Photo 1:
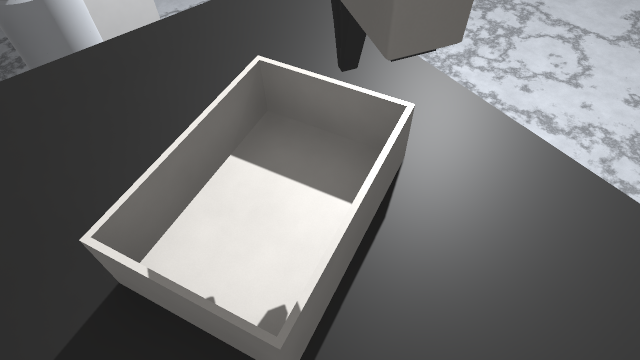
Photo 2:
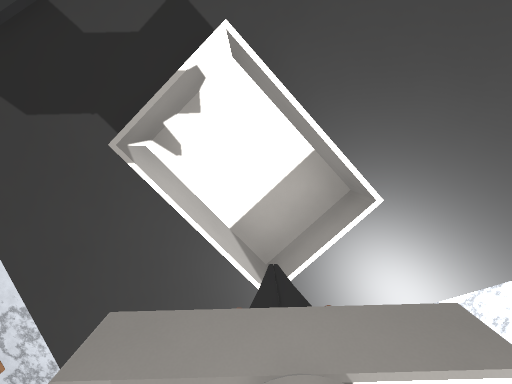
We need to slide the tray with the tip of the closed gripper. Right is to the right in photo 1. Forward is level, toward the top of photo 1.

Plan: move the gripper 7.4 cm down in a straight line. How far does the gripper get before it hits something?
All the way
